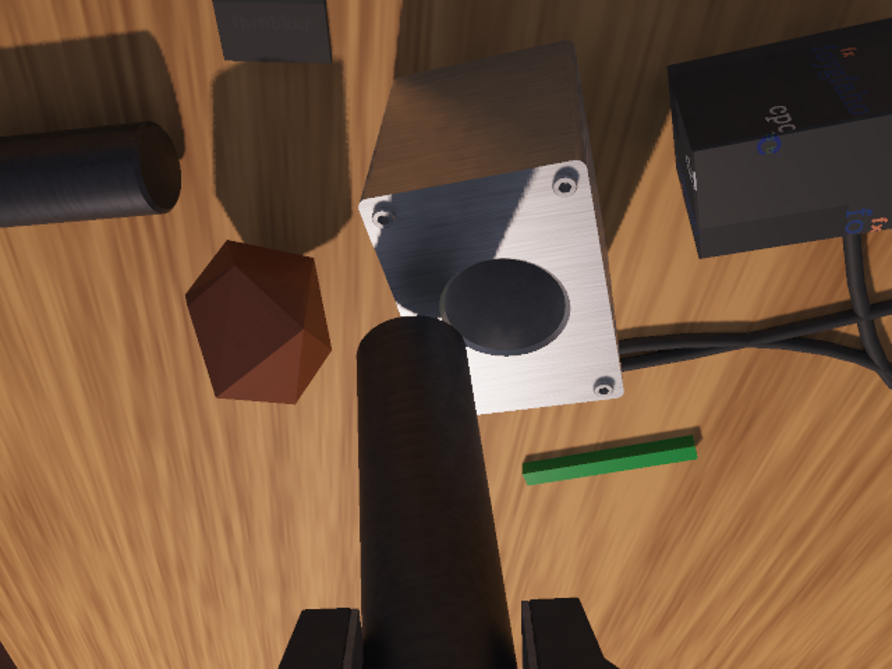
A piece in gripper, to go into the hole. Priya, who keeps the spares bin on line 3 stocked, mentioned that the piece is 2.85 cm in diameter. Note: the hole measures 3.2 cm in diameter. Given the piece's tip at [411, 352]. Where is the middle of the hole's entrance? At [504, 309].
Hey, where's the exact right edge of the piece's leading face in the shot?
[460, 351]
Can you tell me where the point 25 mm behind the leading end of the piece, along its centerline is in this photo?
[418, 427]
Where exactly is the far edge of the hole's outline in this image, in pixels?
[498, 352]
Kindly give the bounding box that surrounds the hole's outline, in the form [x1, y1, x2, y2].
[444, 261, 565, 353]
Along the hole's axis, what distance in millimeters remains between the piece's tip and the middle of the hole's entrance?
12.3 mm
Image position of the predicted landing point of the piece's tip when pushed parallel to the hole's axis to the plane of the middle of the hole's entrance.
[416, 320]
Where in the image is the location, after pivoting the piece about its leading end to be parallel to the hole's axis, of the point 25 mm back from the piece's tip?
[400, 426]
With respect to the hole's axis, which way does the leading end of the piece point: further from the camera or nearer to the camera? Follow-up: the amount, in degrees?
0°
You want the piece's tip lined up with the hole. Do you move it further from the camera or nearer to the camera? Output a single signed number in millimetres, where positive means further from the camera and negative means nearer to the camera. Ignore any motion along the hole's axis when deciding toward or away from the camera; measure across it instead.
-6.8
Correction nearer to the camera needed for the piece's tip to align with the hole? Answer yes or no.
Yes
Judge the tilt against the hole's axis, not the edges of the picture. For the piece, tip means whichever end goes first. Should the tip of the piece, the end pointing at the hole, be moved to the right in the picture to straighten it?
Yes
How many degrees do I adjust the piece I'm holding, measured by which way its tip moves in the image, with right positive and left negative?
10°
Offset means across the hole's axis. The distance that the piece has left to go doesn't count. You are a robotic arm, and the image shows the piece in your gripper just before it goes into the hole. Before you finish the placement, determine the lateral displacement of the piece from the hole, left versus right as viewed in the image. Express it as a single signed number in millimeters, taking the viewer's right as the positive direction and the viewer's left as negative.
-23.1 mm
